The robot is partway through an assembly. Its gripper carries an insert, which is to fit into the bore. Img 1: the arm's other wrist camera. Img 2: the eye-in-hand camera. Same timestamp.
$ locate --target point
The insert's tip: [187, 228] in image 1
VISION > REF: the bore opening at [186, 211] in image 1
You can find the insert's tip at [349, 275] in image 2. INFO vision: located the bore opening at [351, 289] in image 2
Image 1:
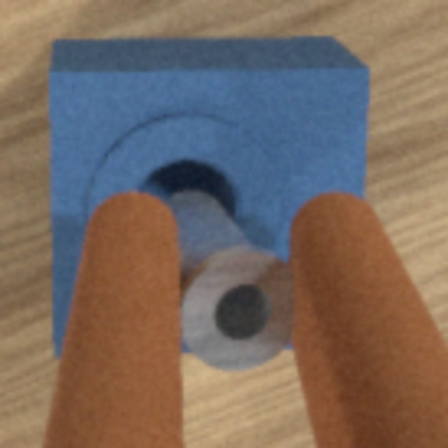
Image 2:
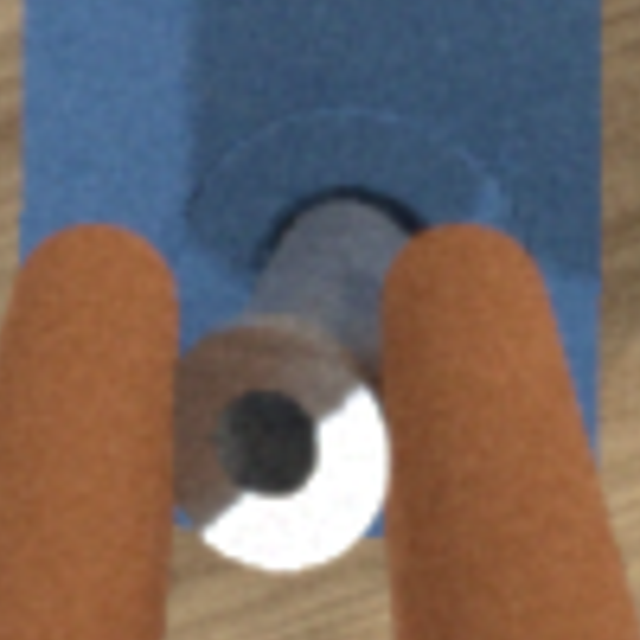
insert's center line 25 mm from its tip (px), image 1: [239, 307]
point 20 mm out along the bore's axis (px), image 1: [201, 267]
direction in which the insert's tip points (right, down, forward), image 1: [-0.24, -0.20, 0.95]
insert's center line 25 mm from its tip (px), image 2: [273, 435]
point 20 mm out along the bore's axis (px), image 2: [337, 421]
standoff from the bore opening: 2 mm
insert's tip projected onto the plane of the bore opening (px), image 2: [350, 264]
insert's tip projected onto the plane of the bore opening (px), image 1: [186, 223]
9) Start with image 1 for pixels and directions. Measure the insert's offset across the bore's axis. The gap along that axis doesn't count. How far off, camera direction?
2 mm too far from the camera.
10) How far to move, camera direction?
2 mm toward the camera.
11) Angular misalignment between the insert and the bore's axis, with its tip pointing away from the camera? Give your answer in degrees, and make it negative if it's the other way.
-3
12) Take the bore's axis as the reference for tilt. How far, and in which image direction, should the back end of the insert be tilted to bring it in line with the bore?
9° to the left
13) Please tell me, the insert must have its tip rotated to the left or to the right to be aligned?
To the right.
